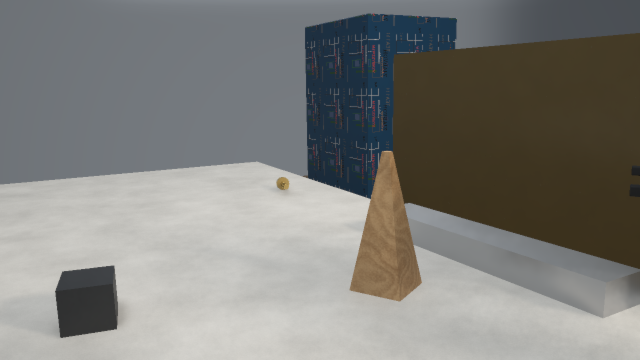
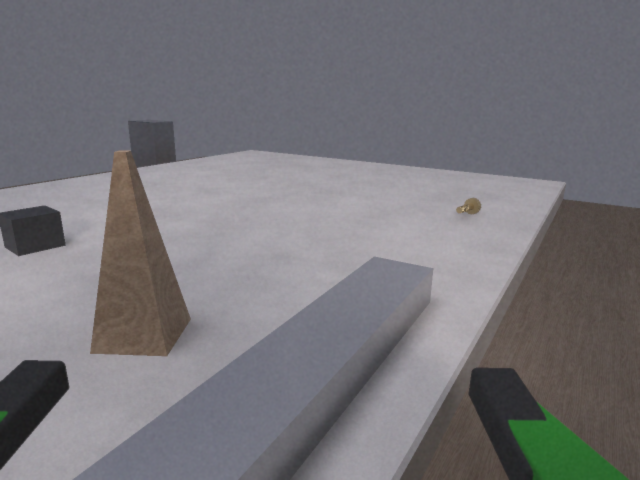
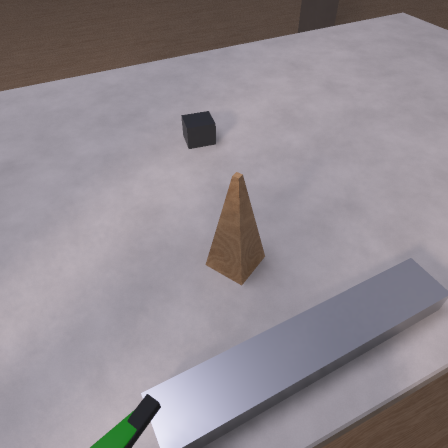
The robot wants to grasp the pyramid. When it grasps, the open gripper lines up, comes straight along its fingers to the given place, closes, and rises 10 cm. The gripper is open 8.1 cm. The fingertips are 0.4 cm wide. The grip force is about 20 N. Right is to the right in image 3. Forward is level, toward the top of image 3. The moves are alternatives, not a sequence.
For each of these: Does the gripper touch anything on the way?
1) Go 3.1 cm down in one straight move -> No.
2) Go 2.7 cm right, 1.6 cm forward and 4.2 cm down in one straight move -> No.
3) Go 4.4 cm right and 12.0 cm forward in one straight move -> No.
